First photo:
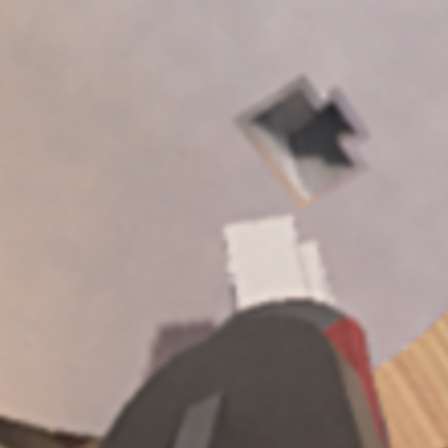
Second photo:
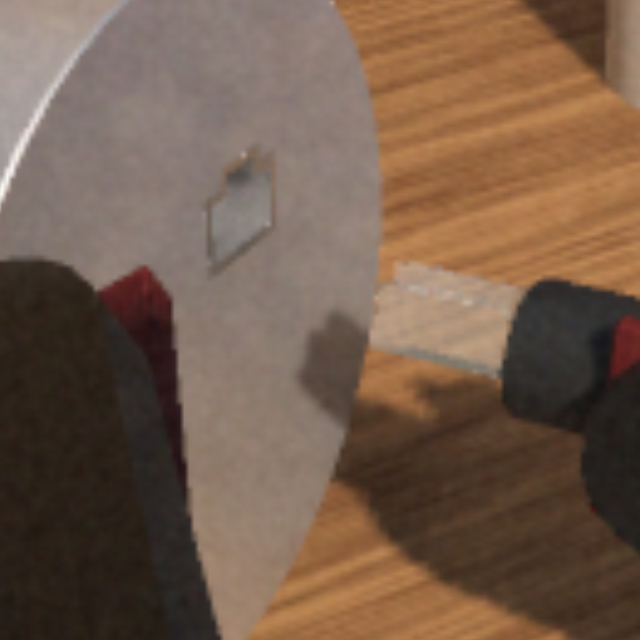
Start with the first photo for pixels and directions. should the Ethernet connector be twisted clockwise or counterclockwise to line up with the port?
counterclockwise

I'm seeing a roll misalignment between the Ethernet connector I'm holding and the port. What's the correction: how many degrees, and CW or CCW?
27° CCW

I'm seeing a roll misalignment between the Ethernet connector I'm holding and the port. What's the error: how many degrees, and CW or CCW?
27° CW

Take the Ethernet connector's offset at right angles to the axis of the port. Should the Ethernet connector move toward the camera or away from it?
toward

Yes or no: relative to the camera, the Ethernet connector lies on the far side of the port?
Yes

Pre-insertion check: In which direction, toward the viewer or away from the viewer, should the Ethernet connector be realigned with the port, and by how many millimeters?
Toward the viewer, 3 mm

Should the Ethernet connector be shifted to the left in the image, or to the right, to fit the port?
It should be shifted to the right.
